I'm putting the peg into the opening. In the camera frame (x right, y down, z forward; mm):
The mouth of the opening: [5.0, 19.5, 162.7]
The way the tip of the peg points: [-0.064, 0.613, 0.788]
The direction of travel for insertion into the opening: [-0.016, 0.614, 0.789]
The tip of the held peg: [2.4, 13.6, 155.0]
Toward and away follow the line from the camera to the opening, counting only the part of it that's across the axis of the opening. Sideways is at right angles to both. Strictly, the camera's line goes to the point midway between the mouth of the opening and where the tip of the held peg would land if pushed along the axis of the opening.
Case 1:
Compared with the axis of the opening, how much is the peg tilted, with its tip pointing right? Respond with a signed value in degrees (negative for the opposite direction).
-3
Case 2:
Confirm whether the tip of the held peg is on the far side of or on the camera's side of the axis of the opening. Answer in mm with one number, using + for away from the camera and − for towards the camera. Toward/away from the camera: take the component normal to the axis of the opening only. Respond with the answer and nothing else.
0
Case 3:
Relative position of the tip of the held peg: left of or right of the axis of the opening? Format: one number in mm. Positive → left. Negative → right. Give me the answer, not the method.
3
